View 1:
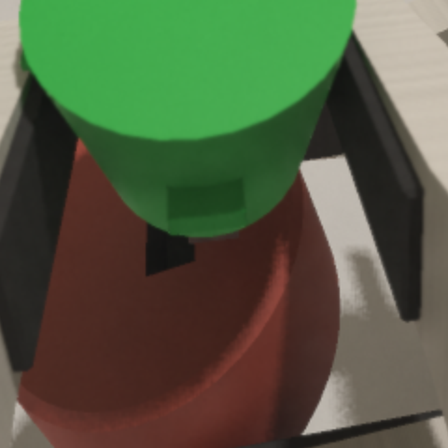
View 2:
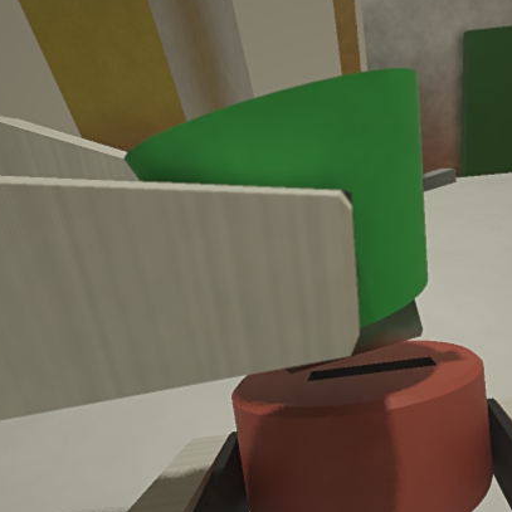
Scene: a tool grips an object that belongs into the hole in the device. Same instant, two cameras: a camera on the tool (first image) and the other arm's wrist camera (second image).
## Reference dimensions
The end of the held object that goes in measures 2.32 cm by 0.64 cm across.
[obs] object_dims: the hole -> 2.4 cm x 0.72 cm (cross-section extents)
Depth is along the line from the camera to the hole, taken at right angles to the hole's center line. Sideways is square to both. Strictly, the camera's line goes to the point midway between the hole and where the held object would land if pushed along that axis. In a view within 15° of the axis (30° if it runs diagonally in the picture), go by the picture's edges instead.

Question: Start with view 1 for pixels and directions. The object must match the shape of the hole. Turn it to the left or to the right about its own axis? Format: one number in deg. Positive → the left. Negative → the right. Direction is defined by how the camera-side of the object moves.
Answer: -2

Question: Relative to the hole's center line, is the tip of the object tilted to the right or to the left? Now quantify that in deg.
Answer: 10 degrees left

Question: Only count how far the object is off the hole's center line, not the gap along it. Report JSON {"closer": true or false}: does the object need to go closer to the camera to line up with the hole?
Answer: {"closer": false}

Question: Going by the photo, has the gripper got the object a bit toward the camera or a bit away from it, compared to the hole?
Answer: A bit toward the camera, 4.9 mm.

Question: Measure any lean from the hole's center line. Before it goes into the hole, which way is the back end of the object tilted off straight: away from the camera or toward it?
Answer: The back end is tilted 15° toward the camera.

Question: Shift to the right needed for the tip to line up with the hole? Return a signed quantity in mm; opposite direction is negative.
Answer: -7.0

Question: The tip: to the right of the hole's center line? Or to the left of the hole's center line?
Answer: right
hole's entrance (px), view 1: [168, 189]
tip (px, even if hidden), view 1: [208, 158]
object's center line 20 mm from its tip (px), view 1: [197, 67]
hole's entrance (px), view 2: [371, 368]
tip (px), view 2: [355, 347]
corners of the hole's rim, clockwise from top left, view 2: [311, 371], [430, 356], [437, 365], [306, 381]
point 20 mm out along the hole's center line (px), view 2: [359, 263]
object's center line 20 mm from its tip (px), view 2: [315, 232]
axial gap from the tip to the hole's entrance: 6.1 mm
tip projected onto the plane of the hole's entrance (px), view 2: [359, 382]
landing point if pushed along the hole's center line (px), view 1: [221, 186]

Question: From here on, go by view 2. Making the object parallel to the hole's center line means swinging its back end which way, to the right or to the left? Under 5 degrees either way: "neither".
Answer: right

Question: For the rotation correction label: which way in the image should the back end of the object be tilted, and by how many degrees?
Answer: Right, 11°
